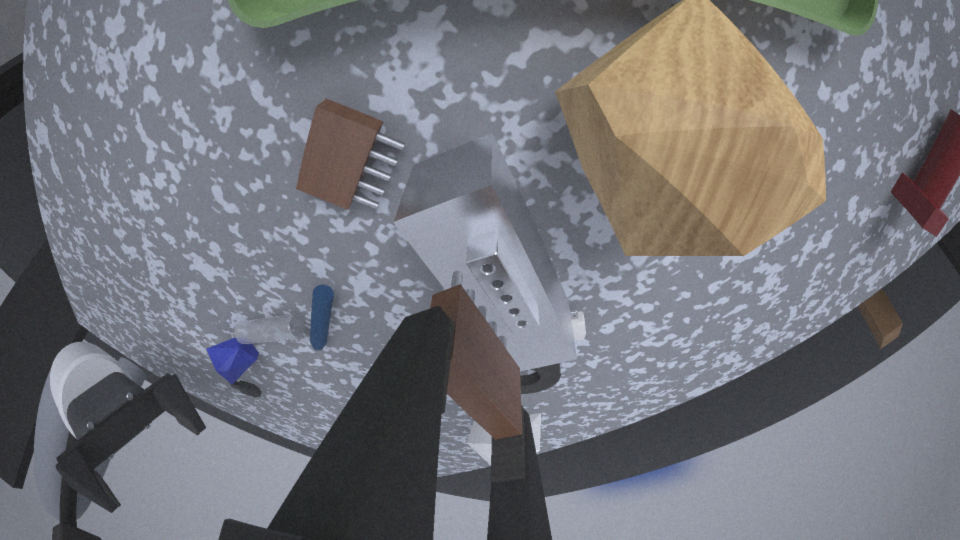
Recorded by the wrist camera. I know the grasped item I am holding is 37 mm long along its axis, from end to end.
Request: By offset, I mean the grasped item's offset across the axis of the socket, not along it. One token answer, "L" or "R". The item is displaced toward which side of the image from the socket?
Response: L
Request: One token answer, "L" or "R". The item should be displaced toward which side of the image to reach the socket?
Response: R
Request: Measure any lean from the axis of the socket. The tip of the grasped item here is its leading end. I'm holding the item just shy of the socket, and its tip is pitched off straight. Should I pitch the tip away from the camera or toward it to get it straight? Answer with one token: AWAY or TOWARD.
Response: TOWARD
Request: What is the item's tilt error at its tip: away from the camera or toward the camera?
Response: The tip is off by 7.9° away from the camera.
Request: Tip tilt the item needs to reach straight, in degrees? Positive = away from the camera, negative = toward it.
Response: -7.9°
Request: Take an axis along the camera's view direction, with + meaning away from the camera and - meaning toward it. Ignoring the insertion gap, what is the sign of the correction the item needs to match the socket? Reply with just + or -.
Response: +
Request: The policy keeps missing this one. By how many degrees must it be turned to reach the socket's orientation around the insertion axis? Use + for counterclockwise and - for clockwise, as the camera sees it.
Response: -2.6°
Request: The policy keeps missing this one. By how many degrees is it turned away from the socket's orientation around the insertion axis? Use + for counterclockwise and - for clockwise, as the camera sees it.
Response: 2.6°
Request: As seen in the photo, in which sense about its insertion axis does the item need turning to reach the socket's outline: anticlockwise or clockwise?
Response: clockwise
